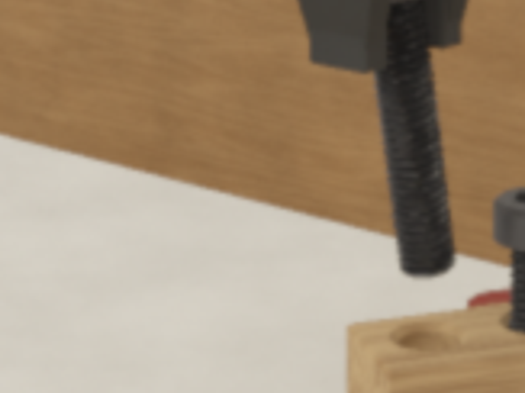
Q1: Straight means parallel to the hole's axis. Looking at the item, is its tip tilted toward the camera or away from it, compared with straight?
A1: away
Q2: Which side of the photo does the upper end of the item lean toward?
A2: The left.
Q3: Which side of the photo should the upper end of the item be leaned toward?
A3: The right.
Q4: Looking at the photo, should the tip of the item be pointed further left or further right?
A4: It should be pointed further left.
